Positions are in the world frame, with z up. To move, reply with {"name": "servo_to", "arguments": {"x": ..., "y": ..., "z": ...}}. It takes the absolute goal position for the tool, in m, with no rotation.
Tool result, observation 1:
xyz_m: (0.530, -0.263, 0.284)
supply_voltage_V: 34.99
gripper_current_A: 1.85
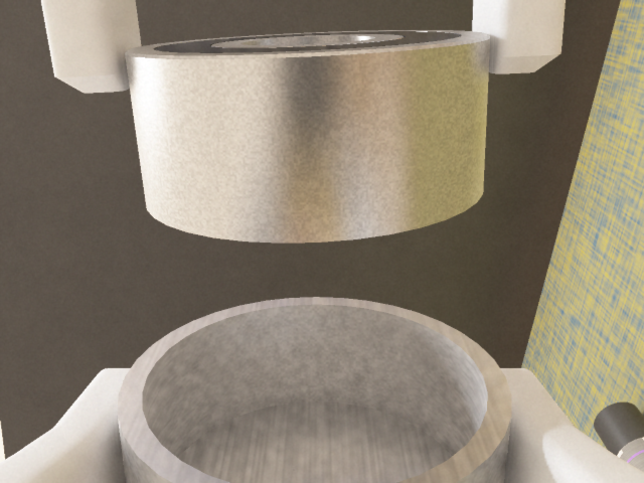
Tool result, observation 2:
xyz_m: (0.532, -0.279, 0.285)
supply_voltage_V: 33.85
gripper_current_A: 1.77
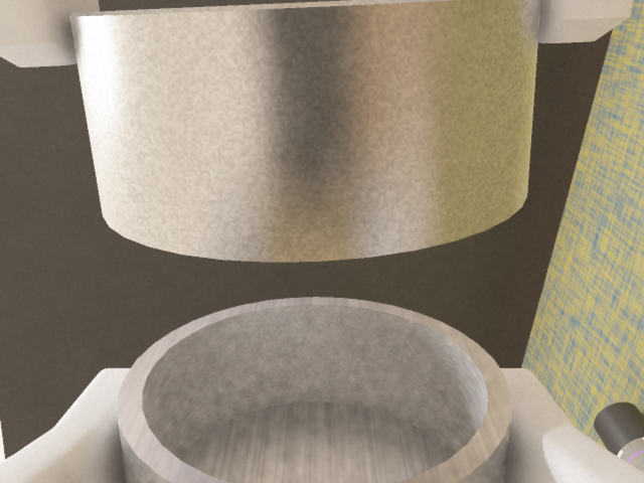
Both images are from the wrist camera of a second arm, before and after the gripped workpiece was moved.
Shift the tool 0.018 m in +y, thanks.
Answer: {"name": "servo_to", "arguments": {"x": 0.532, "y": -0.261, "z": 0.285}}

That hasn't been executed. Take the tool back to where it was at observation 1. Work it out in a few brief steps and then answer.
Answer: Now at (0.532, -0.279, 0.285)
Move by (-0.002, 0.016, -0.001)
x: 0.532 - 0.002 = 0.530
y: -0.279 + 0.016 = -0.263
z: 0.285 - 0.001 = 0.284
=> {"name": "servo_to", "arguments": {"x": 0.530, "y": -0.263, "z": 0.284}}
